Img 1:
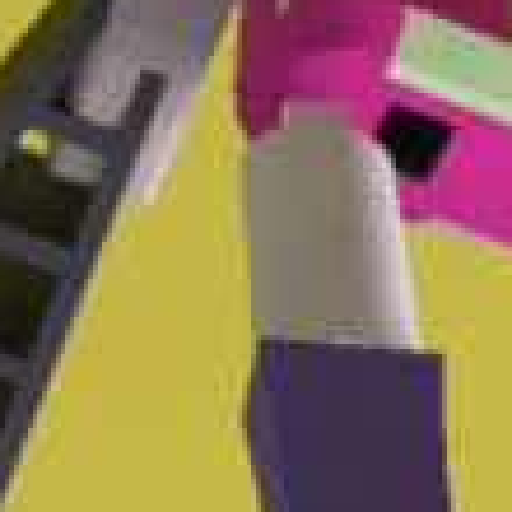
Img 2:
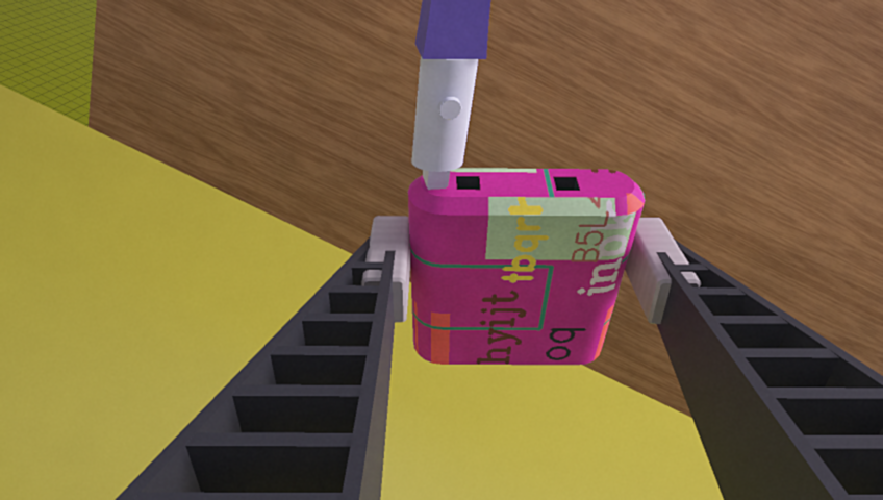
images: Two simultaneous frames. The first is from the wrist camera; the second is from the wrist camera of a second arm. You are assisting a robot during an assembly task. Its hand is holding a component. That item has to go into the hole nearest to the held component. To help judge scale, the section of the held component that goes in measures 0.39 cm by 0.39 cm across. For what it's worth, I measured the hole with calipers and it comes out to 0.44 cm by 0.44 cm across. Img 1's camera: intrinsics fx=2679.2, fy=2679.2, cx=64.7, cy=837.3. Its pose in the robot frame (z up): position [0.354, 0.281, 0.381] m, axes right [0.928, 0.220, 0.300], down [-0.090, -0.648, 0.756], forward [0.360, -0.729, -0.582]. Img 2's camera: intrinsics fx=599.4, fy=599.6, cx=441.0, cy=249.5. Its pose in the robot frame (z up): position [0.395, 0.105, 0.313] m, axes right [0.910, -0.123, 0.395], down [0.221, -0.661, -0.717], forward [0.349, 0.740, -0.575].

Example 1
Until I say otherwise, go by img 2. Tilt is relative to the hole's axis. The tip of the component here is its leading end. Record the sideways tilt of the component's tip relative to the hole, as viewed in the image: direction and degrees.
Left, 5°
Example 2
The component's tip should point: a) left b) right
b
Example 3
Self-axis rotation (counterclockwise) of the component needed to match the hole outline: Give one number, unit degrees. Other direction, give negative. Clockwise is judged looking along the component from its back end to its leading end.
-13
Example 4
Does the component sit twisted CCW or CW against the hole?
It sits twisted 13° CCW.
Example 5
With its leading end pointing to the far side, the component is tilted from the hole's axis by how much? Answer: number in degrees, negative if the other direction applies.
-1
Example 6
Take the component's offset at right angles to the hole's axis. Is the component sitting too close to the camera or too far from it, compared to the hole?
Too close
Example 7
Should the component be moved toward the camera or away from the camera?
away from the camera
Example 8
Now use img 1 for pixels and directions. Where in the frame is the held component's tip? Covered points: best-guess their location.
(309, 123)
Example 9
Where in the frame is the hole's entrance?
(409, 142)
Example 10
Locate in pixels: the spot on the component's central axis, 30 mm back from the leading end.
(348, 446)
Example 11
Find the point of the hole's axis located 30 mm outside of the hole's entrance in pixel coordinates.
(409, 456)
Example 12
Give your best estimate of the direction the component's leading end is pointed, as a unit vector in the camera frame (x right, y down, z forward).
[-0.01, -0.75, 0.66]
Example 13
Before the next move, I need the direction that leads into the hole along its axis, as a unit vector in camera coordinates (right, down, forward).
[0.09, -0.73, 0.68]
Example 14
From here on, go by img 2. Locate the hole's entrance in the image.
(468, 182)
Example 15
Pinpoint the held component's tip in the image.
(434, 183)
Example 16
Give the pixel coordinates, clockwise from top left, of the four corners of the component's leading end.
(424, 179), (441, 178), (445, 188), (428, 189)
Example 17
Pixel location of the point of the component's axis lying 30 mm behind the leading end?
(454, 19)
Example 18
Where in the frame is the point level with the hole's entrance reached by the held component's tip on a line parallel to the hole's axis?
(434, 185)
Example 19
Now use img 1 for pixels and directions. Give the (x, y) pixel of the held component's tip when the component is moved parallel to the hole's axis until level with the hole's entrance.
(309, 120)
